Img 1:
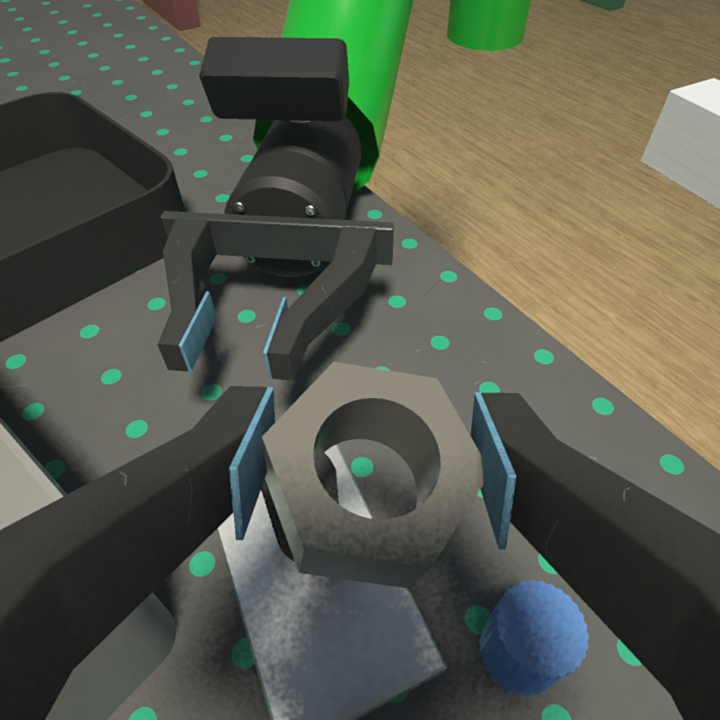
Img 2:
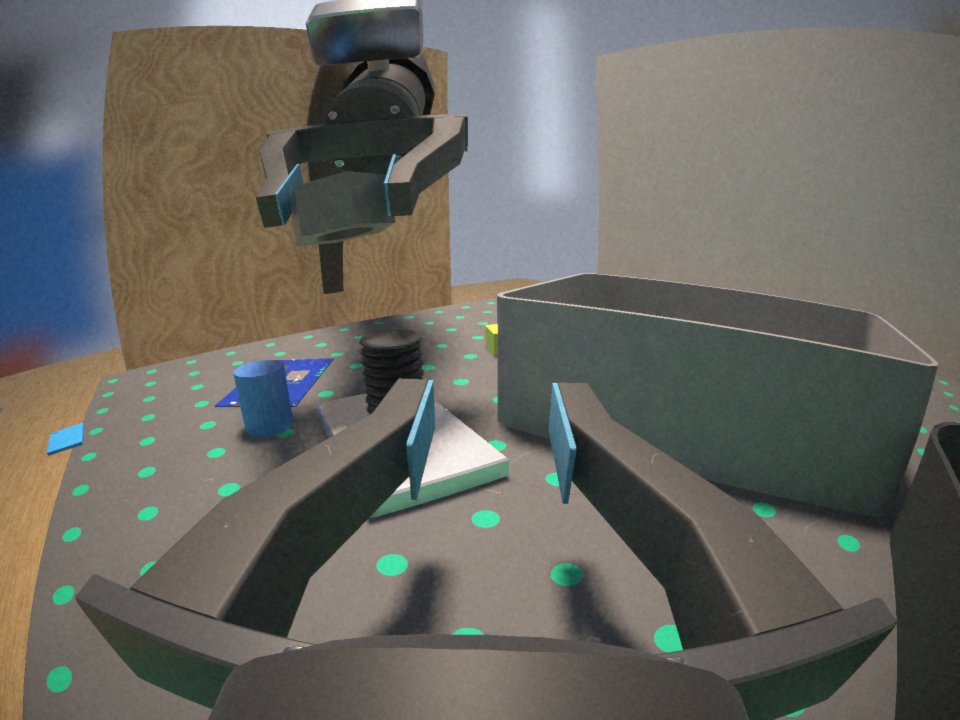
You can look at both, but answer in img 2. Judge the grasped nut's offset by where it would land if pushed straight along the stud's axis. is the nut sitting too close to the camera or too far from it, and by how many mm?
too far from the camera, 26.8 mm
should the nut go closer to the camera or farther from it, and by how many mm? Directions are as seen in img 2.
closer to the camera, 26.8 mm
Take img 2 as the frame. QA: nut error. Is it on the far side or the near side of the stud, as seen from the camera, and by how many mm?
Far side, 26.8 mm
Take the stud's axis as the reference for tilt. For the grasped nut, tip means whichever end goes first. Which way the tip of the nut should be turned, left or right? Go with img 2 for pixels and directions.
It should be turned to the left.
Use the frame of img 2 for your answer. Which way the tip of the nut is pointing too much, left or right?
It points too much to the right.
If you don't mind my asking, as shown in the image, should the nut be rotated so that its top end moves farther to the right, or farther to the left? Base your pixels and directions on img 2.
Its top end should move 7° farther to the right.
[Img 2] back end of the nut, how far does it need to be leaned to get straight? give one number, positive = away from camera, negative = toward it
-9°
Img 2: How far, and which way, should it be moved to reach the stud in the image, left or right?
15.6 mm right
